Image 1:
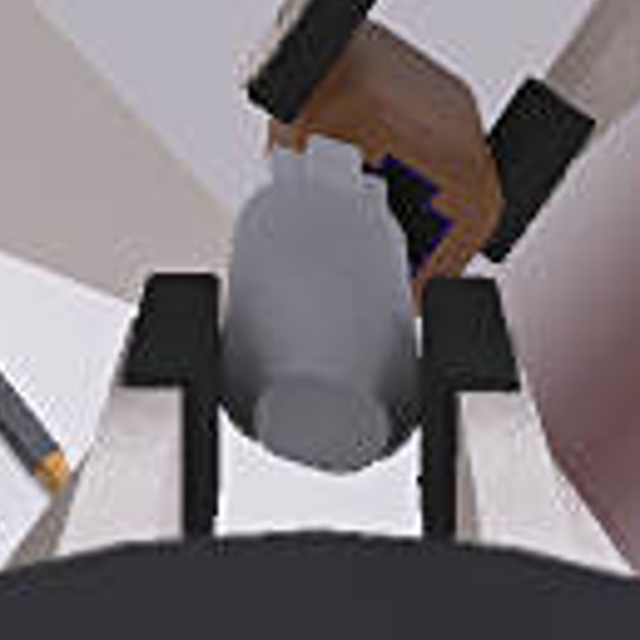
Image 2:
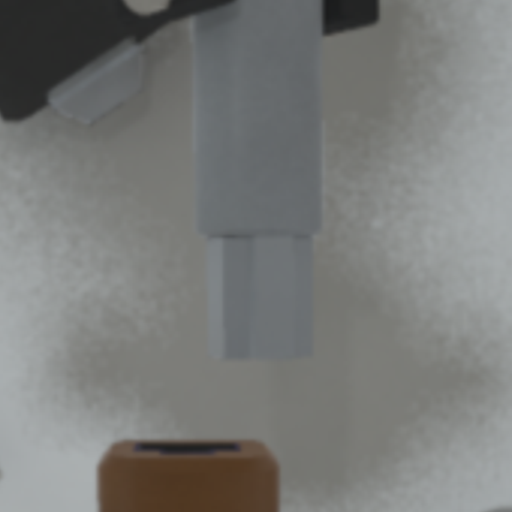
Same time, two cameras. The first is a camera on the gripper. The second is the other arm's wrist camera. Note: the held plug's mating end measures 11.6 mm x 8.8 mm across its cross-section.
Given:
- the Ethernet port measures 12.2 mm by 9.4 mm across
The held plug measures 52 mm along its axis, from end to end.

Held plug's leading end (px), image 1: [318, 191]
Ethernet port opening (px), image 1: [379, 219]
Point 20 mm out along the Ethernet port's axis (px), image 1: [384, 288]
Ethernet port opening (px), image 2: [187, 447]
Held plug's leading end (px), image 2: [260, 357]
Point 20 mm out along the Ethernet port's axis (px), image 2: [187, 289]
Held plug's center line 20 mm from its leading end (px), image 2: [258, 194]
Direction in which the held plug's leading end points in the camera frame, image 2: [0.01, 1.00, 0.09]
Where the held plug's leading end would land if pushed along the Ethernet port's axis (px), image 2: [259, 449]
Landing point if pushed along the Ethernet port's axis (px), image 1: [319, 155]
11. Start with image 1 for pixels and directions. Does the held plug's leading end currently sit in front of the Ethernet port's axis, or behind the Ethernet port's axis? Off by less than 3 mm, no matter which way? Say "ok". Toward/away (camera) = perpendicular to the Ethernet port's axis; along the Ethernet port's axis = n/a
In front
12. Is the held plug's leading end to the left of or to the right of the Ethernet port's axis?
Left
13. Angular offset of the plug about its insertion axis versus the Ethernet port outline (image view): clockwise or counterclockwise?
counterclockwise
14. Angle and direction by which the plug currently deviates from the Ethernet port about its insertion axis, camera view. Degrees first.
16° counterclockwise
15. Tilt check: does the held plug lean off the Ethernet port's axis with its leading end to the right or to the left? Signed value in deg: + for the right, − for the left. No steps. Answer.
-1
